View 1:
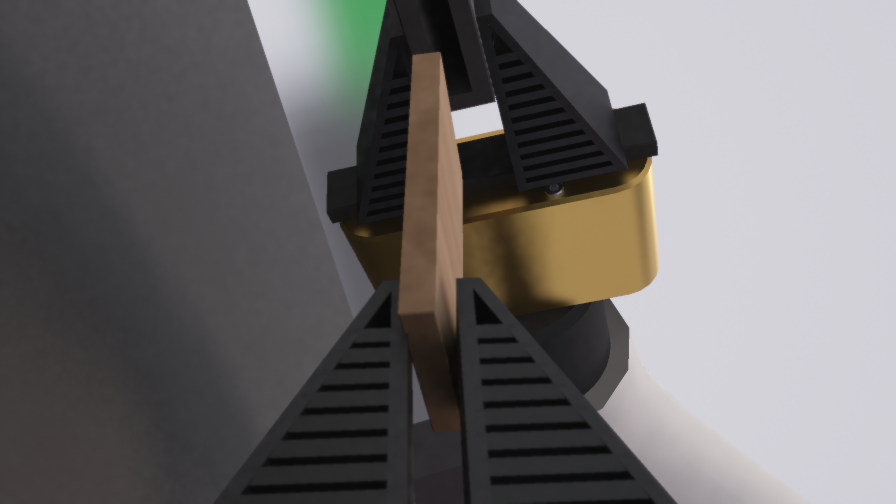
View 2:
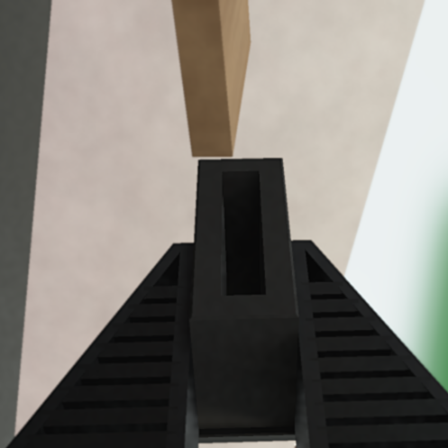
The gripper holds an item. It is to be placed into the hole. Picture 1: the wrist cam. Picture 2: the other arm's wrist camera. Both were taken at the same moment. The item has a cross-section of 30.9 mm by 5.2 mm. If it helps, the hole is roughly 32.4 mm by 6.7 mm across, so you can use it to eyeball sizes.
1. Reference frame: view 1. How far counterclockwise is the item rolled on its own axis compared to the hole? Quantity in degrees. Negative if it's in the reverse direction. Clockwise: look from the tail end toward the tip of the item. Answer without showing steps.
-6

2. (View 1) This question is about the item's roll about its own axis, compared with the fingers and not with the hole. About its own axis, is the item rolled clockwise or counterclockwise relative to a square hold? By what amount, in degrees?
8 deg counterclockwise

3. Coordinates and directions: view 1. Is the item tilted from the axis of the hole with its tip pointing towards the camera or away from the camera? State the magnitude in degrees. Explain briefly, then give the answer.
If it were straight, the item would be seen about 36° from end-on
It's seen about 38° from end-on
Its tail end leans 38 - 36 = 2° away from the camera, so its tip points towards the camera
=> 2 deg towards

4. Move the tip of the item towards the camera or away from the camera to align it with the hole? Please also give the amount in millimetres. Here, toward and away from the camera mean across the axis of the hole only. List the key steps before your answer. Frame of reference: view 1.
View 1: tip at [439, 118], hole at [441, 34]
View 2: tip at [224, 94], hole at [242, 227]
Let g be the gap along the axis, d the offset away from view 1's camera, and s the offset to the right in view 1
s ≈ -1.4 mm
In view 1 it looks 16.1 mm out along the axis: 0.51 g + 0.86 d + 0.01 s = 16.1
In view 2 it looks 18.7 mm out along the axis: 0.78 g - 0.61 d - 0.13 s = 18.7
Solving: g = 26.2 mm, d = 3.2 mm
=> 3.2 mm towards
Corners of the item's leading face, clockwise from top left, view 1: [412, 54], [440, 51], [462, 174], [438, 177]
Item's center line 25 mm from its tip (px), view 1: [437, 205]
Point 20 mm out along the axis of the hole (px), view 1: [444, 87]
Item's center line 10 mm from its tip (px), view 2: [218, 28]
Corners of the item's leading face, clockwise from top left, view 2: [218, 44], [251, 43], [233, 158], [192, 158]
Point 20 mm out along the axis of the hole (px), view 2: [239, 122]
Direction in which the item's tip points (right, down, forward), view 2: [0.05, 0.76, 0.65]
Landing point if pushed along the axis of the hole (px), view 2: [229, 237]
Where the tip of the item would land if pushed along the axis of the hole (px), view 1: [435, 47]

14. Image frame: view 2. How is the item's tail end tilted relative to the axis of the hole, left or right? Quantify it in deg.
3 deg left

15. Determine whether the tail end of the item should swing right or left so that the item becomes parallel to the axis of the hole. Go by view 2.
Right
